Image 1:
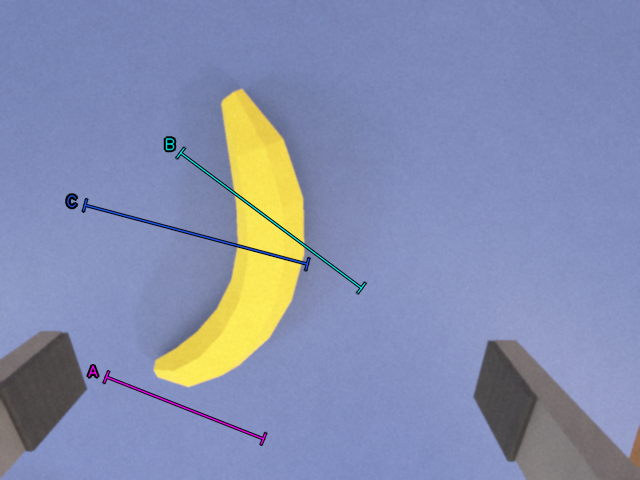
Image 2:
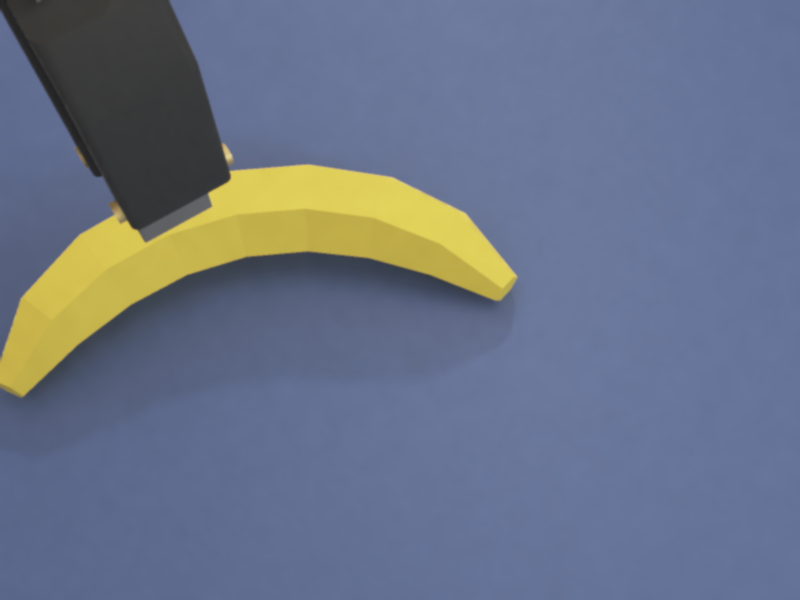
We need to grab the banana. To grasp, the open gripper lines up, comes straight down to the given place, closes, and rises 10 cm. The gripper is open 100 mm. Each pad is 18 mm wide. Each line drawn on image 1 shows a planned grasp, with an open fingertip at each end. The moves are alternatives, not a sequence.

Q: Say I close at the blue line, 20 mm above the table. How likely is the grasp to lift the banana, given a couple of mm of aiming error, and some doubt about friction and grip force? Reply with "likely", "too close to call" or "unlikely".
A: unlikely

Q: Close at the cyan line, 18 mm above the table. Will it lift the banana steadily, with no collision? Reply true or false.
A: false
